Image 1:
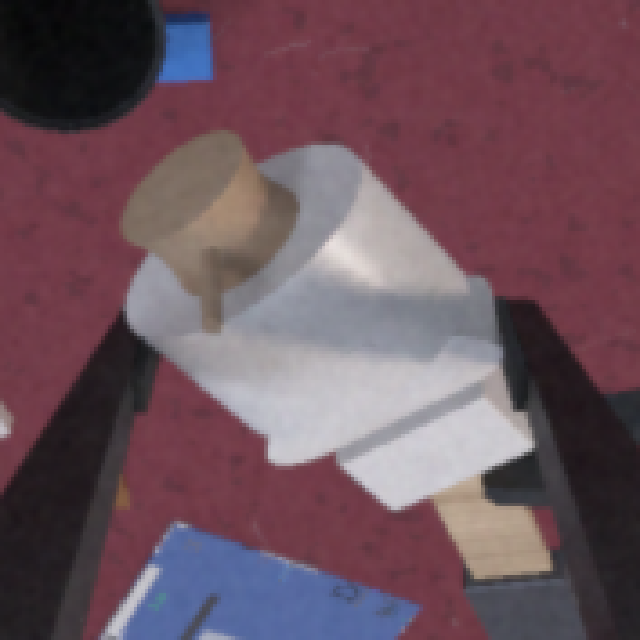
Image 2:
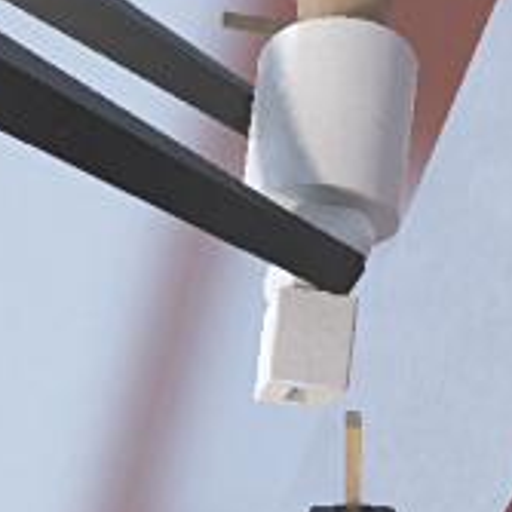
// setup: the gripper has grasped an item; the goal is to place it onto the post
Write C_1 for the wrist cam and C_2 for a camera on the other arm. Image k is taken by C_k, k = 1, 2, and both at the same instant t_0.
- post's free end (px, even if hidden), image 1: (439, 415)
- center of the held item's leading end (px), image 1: (457, 448)
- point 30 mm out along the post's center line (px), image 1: (380, 291)
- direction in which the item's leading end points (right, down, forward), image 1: [0.62, 0.54, 0.57]
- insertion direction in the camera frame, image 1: [0.36, 0.52, 0.77]
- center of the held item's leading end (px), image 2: (298, 395)
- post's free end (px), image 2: (352, 418)
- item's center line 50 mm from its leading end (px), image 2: (340, 41)
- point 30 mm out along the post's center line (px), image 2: (354, 198)
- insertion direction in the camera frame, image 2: [0.02, 0.96, 0.27]
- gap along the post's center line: 3.8 mm
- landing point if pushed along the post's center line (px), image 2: (298, 422)
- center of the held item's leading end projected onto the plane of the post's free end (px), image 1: (463, 462)
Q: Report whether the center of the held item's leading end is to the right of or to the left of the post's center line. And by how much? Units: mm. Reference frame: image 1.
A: right, 0.2 mm
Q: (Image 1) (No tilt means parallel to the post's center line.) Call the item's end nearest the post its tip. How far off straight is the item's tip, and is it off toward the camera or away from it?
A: 12.2°, toward the camera
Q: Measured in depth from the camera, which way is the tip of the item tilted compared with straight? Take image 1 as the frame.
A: Toward the camera
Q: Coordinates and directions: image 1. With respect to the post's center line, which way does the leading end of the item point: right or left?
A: right
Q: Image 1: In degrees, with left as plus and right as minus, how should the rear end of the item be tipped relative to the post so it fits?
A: -14.8°
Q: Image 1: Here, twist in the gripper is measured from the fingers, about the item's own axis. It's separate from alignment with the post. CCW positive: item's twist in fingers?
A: +4.1°
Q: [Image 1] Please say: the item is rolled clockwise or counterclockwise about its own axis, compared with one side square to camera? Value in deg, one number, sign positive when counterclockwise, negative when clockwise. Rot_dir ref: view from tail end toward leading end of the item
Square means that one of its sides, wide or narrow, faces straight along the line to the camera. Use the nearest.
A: -28.2
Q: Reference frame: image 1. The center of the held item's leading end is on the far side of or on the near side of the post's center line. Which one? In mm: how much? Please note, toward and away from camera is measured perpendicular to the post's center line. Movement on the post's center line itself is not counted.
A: near side, 8.0 mm
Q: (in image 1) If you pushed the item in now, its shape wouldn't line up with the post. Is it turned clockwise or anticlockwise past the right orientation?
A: It's turned anticlockwise past it.
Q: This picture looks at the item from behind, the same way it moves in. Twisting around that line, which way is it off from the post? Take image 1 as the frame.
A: Counterclockwise.
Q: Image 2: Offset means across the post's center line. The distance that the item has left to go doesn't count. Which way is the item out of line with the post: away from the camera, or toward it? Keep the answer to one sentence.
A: It is out of line toward the camera.
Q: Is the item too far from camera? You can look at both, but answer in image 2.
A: No
